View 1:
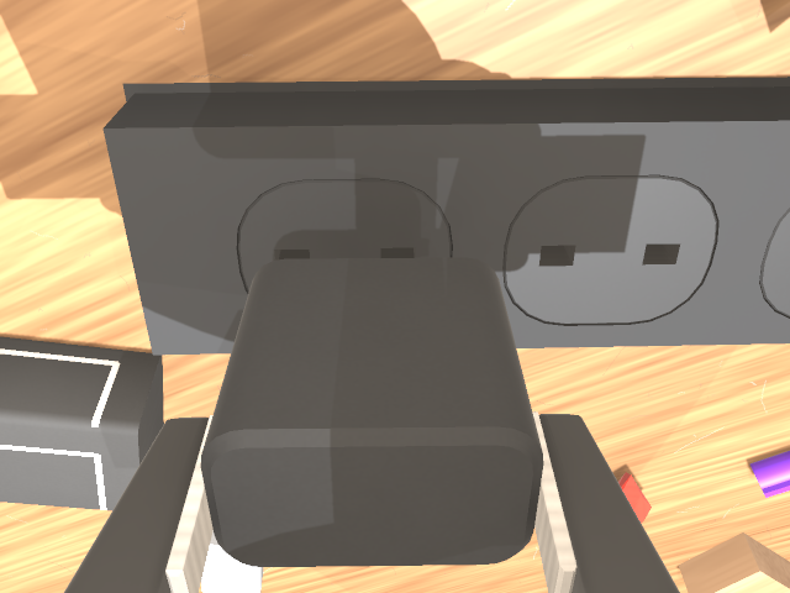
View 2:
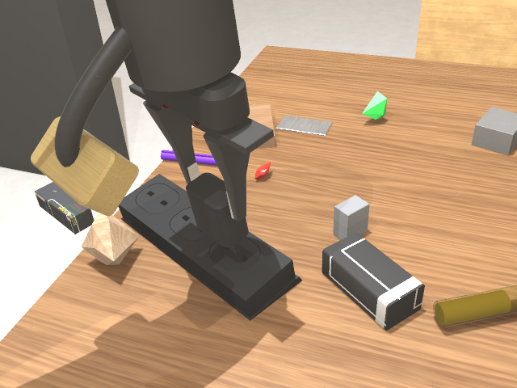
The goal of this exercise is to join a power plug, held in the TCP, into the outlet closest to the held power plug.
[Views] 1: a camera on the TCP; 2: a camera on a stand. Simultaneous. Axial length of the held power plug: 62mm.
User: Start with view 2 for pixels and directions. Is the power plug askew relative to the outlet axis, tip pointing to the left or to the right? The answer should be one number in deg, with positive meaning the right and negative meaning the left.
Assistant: -1
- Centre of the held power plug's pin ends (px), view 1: x=377, y=266
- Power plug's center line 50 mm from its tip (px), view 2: x=215, y=200
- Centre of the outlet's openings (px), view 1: x=345, y=259
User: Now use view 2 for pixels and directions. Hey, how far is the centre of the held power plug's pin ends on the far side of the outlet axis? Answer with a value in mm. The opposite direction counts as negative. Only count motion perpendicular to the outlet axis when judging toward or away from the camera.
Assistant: 4.8
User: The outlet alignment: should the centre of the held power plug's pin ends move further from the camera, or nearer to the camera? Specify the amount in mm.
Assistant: Nearer, 4.8 mm
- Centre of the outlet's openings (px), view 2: x=234, y=251
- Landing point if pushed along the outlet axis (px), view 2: x=227, y=249
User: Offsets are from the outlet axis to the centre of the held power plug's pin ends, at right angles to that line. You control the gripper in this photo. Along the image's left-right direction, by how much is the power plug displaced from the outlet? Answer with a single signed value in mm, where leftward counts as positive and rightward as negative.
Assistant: +4.8 mm
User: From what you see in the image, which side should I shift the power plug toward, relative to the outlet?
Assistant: The right
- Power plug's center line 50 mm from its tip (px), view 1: x=374, y=442
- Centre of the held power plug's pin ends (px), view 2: x=226, y=244
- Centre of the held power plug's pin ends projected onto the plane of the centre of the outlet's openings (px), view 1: x=377, y=251
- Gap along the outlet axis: 6.2 mm
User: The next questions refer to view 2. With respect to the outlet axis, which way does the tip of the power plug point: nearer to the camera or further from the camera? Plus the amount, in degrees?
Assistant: Further, 1 deg
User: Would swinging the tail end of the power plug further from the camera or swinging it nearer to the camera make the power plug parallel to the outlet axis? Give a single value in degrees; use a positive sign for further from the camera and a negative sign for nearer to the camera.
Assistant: 1
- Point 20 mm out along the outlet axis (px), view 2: x=230, y=235
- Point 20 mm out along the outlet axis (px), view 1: x=342, y=311
